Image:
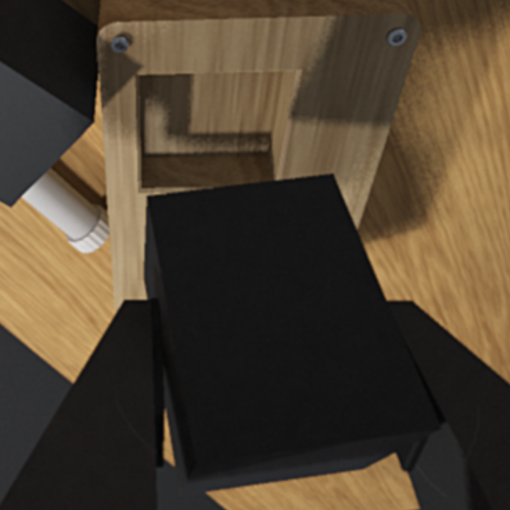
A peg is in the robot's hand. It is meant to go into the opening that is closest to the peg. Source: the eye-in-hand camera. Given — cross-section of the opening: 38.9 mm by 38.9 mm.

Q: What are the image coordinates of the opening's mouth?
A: (212, 136)
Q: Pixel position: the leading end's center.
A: (228, 230)
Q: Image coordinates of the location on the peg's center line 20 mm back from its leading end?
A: (251, 316)
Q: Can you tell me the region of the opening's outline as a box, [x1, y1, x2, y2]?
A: [139, 73, 297, 190]
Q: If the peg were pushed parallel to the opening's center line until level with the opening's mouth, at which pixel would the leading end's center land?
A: (212, 136)
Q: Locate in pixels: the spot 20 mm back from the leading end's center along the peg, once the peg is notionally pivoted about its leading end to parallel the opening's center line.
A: (240, 305)
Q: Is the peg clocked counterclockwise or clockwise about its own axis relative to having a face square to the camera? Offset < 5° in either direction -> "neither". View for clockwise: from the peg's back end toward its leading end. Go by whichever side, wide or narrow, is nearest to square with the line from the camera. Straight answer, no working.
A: Clockwise
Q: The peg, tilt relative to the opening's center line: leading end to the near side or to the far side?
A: Near side
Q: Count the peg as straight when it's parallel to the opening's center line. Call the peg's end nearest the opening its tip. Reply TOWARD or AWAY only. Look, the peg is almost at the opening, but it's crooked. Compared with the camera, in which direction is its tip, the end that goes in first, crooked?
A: TOWARD
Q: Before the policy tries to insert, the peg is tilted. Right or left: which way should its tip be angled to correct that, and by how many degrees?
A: Right, 5 degrees
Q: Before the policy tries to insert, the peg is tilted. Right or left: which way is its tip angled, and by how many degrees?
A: Left, 5 degrees
